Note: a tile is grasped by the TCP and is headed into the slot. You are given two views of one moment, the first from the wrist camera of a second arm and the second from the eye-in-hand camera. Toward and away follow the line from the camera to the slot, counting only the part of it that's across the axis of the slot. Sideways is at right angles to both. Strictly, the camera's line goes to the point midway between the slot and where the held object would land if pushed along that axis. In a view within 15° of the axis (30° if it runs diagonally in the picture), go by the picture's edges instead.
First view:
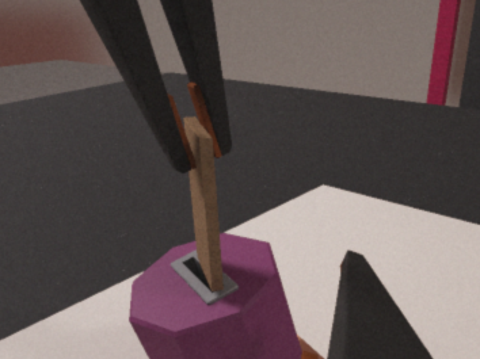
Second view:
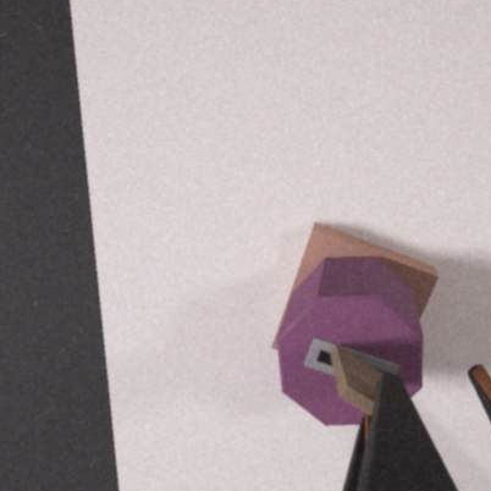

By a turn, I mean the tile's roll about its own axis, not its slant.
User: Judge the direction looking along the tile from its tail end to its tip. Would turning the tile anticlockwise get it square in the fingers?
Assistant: yes
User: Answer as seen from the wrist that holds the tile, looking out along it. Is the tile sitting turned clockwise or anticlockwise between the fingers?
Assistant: clockwise
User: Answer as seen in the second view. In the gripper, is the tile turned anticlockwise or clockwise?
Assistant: clockwise
